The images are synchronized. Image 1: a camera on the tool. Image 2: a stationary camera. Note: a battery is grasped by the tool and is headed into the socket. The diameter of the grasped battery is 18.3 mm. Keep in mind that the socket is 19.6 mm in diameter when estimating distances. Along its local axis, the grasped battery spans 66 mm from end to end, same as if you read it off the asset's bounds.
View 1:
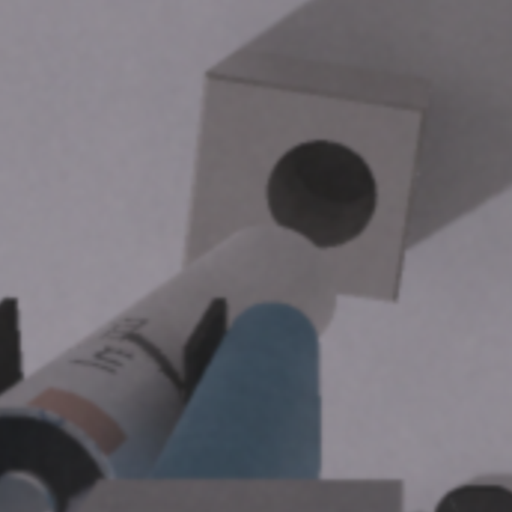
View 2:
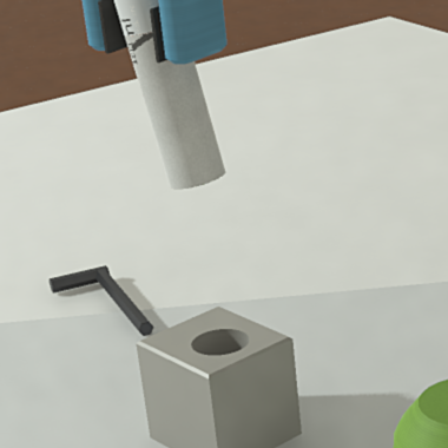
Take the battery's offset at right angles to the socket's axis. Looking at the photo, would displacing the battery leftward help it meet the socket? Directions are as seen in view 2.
No
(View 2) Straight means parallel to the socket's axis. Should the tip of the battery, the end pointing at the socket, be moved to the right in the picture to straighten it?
No
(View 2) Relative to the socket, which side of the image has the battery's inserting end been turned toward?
Right
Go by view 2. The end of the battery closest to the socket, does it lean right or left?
It leans right.
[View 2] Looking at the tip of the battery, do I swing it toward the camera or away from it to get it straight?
Away
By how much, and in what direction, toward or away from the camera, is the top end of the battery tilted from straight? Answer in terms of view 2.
8° away from the camera
